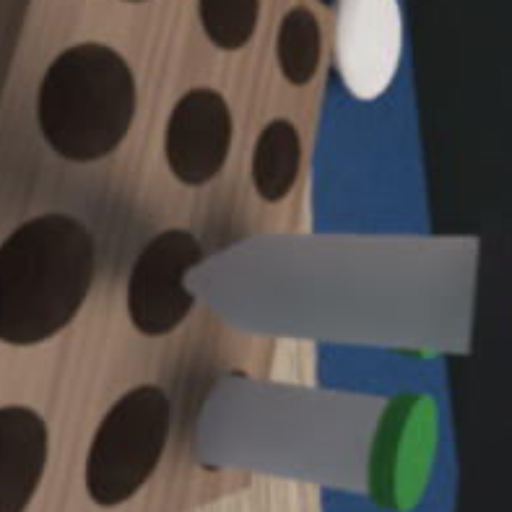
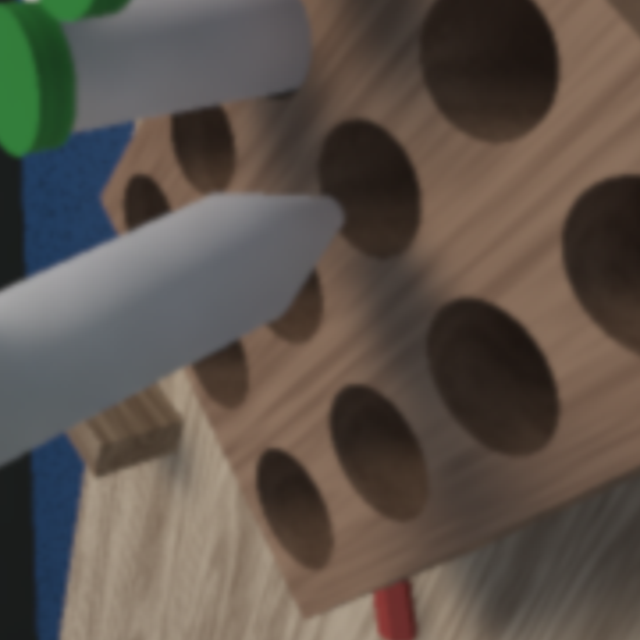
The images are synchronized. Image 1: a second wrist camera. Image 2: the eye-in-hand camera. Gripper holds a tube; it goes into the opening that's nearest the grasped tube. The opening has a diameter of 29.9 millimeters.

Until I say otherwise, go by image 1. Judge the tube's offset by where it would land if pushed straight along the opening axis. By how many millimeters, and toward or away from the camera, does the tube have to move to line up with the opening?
2.6 mm away from the camera.
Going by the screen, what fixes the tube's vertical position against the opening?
Bring it lower
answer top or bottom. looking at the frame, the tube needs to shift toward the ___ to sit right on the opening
bottom
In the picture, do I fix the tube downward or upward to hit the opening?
Fix it downward in the picture.
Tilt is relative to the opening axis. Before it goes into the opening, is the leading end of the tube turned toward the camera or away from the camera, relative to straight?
away
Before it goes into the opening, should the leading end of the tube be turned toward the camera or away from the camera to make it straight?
toward
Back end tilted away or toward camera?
toward
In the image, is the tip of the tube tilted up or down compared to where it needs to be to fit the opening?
down
